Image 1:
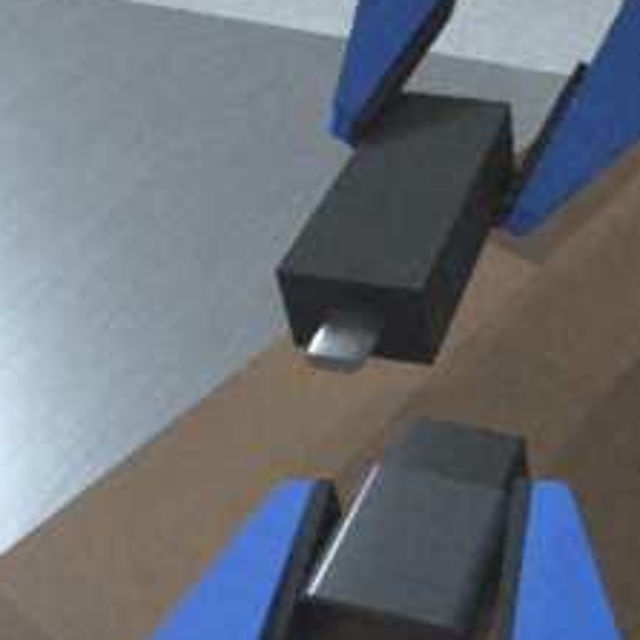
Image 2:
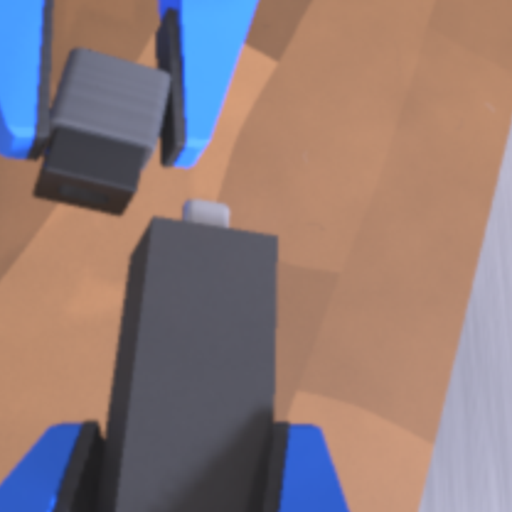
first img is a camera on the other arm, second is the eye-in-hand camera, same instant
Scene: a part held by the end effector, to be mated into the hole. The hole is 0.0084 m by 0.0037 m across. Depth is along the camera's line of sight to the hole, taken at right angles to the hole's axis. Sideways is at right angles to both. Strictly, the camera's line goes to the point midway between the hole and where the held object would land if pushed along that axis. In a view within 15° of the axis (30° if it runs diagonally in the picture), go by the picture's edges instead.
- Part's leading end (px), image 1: (331, 363)
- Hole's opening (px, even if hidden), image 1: (471, 451)
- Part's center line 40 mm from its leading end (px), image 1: (440, 160)
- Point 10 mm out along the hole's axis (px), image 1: (499, 387)
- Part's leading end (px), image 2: (206, 205)
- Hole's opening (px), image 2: (83, 194)
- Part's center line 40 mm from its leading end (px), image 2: (184, 476)
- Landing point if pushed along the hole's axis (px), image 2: (208, 195)
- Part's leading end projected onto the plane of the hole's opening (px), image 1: (324, 374)
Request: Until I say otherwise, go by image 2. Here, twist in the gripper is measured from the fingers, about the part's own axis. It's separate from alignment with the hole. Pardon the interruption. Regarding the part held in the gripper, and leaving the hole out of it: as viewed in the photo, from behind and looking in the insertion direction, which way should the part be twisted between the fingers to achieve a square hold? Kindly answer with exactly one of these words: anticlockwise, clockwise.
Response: anticlockwise
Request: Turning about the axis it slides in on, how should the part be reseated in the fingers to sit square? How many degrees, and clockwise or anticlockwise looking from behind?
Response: 26 degrees anticlockwise
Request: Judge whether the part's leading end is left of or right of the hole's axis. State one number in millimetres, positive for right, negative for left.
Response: +19.4
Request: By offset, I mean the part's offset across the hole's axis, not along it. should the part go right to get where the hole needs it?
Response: no
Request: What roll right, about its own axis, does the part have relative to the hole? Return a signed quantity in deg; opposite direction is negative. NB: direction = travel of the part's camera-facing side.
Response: -1
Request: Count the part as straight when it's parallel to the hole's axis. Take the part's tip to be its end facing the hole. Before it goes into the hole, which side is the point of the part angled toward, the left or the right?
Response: It's angled toward the left.
